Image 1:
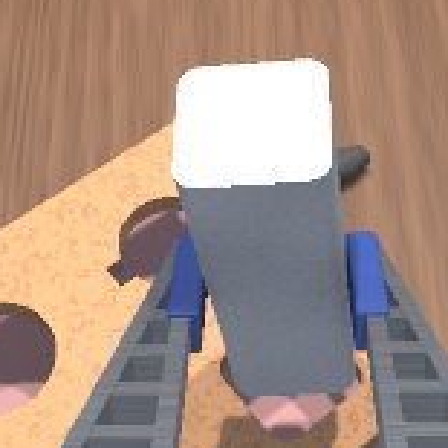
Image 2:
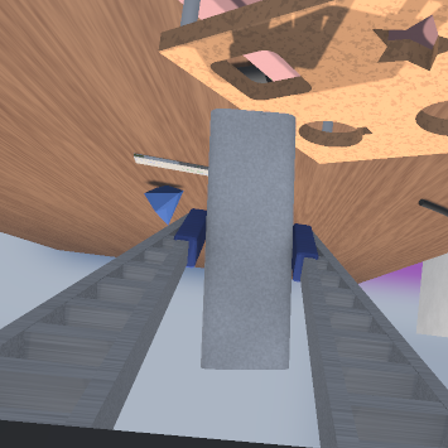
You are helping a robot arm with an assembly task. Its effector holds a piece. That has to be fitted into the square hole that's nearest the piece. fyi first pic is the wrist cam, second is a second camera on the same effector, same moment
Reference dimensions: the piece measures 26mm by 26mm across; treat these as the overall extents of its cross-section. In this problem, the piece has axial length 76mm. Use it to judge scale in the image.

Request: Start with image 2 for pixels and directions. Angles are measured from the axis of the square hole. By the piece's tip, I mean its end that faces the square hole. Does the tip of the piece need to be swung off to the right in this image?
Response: Yes.
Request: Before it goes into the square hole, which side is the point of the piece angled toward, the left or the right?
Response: It's angled toward the left.
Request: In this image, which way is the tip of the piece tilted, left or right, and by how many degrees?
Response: Left, 5 degrees
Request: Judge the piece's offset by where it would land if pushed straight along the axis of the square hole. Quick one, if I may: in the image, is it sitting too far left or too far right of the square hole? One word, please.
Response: left
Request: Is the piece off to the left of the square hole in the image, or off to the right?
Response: It's off to the left.
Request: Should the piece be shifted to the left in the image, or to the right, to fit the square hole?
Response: It should be shifted to the right.
